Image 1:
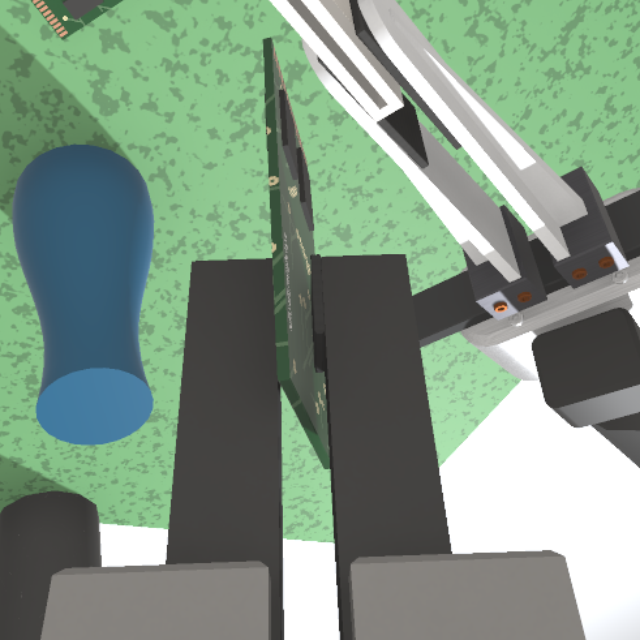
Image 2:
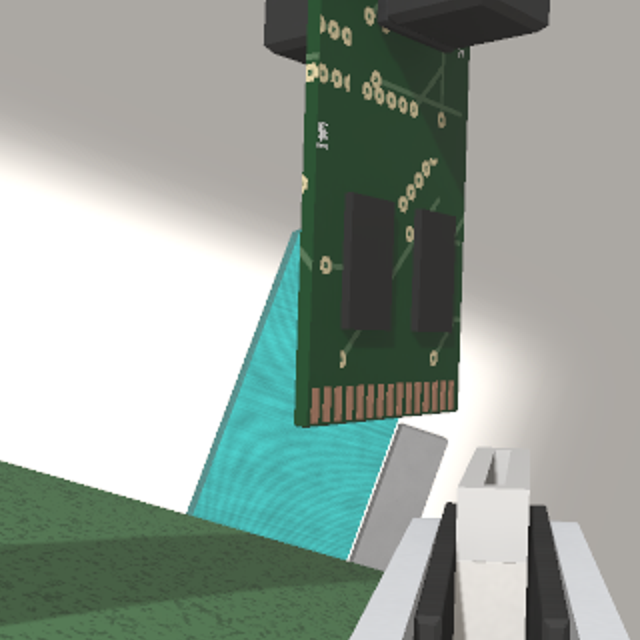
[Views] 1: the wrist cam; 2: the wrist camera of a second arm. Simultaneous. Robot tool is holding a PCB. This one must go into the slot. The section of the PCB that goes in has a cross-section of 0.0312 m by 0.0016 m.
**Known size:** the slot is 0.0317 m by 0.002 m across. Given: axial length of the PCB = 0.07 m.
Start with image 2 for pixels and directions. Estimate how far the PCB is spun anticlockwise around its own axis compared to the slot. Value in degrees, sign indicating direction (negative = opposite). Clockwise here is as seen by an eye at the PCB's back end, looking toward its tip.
-25

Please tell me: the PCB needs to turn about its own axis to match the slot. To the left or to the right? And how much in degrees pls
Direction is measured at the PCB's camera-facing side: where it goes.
Right, 25°

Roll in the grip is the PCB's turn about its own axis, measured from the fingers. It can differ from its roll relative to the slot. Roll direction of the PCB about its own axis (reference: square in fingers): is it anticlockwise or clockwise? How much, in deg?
Anticlockwise, 11°

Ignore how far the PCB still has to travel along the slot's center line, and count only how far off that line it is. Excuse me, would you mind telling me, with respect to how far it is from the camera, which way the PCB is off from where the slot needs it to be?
Too far from the camera

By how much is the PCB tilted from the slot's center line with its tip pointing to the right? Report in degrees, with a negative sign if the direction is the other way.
0

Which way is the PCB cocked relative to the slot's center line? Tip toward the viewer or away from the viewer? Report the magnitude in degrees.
0°

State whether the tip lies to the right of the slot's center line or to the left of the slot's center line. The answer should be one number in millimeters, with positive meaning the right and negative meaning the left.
-13.0
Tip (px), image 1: (286, 105)
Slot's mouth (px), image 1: (341, 56)
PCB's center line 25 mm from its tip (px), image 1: (293, 198)
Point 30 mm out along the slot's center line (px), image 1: (357, 166)
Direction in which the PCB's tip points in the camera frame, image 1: [-0.06, -0.82, 0.57]
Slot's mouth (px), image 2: (499, 465)
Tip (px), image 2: (385, 418)
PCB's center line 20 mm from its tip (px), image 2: (391, 242)
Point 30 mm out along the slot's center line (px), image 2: (507, 199)
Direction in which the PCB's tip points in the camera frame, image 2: [-0.03, 1.00, 0.00]
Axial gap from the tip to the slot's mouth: 4.8 mm
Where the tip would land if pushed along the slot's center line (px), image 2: (383, 460)
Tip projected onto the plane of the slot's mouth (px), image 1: (285, 89)
